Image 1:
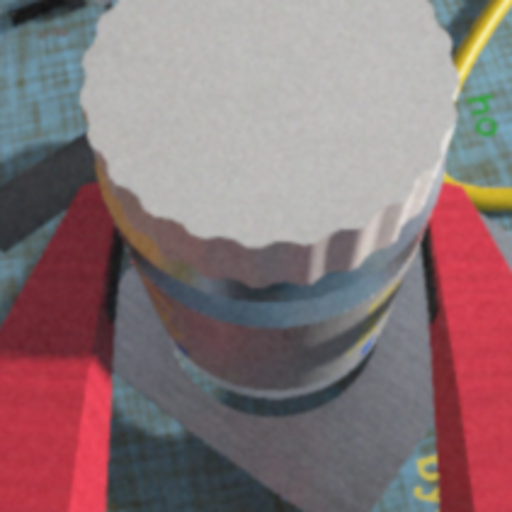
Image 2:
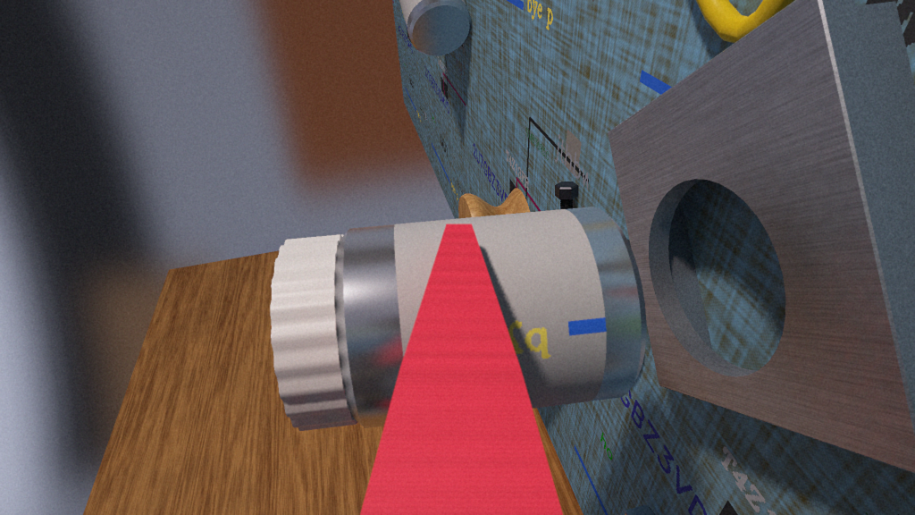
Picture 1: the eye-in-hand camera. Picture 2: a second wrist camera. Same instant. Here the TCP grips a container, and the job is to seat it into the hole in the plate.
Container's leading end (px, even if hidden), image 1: (273, 286)
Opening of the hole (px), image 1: (274, 309)
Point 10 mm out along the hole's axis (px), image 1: (274, 301)
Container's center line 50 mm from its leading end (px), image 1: (271, 165)
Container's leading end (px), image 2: (606, 300)
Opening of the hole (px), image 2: (704, 277)
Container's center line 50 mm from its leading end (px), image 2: (399, 321)
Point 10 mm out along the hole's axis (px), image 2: (668, 285)
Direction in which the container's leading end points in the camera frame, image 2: [0.99, -0.09, 0.08]
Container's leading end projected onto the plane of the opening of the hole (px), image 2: (704, 279)
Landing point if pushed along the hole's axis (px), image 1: (273, 311)
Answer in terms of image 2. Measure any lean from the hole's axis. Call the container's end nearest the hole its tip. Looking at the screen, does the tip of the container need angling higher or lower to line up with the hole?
Higher
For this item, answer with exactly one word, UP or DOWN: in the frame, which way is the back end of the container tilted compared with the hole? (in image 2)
UP
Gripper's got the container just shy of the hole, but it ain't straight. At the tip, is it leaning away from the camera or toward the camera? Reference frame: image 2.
Toward
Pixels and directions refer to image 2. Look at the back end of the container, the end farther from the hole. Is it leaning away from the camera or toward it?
Away
